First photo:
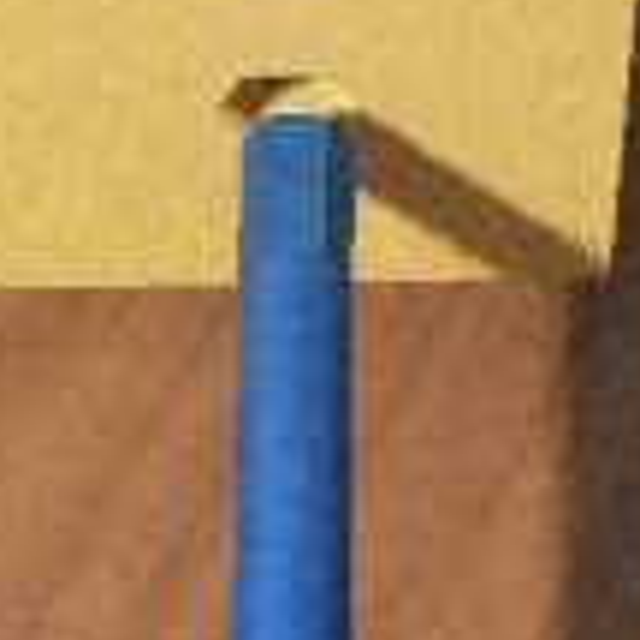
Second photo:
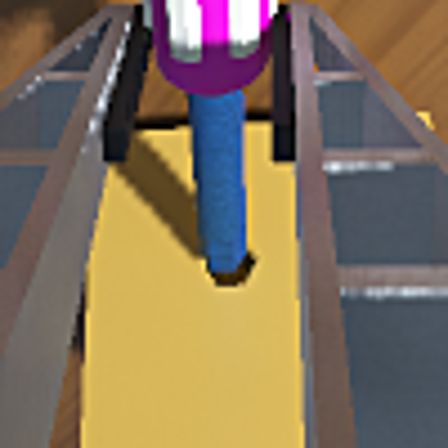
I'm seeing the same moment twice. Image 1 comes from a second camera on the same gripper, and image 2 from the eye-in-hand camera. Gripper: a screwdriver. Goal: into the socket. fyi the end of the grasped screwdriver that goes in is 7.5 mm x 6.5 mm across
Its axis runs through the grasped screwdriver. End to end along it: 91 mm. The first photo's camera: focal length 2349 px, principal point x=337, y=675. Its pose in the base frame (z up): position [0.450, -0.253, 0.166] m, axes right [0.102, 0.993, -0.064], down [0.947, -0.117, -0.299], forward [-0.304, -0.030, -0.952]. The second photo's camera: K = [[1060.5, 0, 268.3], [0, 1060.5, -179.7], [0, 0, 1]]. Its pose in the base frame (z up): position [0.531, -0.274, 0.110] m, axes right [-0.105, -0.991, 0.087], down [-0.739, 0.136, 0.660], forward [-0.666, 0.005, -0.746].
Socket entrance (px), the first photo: x=285, y=110
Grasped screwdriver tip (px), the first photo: x=297, y=135
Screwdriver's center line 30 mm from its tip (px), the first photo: x=292, y=576
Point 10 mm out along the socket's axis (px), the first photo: x=282, y=248
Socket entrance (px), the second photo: x=228, y=260
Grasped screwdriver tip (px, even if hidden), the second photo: x=223, y=253
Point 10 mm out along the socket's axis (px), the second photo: x=227, y=229
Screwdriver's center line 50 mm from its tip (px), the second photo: x=212, y=53
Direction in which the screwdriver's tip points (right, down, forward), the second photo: [0.00, 0.77, 0.63]
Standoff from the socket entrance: 2 mm
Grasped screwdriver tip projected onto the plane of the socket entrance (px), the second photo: x=223, y=258
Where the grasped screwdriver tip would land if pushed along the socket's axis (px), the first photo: x=297, y=113
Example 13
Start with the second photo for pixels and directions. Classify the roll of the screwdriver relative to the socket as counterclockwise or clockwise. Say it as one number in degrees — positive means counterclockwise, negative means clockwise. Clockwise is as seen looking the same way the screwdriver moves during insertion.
-5
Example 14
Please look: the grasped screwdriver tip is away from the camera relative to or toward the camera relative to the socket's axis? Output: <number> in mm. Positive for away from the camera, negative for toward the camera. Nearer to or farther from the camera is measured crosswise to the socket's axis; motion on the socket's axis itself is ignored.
0
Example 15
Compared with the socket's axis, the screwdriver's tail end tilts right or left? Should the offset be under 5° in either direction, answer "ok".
ok
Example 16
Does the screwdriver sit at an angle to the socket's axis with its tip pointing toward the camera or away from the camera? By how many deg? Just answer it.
Toward, 2°
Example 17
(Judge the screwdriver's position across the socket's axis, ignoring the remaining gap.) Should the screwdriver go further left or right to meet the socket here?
right
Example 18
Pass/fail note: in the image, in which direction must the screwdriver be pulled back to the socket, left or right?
Right
